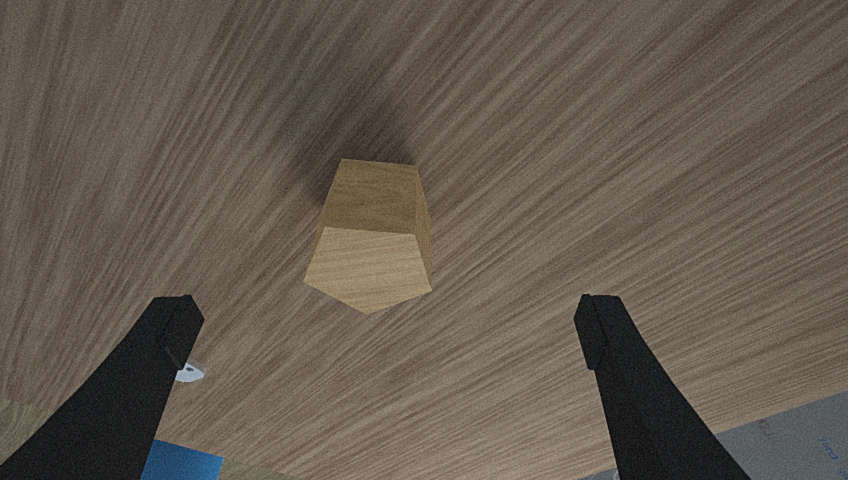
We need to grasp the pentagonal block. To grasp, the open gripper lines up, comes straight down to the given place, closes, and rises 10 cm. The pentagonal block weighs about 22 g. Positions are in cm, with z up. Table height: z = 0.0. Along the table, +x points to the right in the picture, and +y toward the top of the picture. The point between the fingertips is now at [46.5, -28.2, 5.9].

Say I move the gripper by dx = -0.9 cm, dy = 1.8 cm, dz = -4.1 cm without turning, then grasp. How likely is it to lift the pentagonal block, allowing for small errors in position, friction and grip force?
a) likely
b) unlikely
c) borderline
b
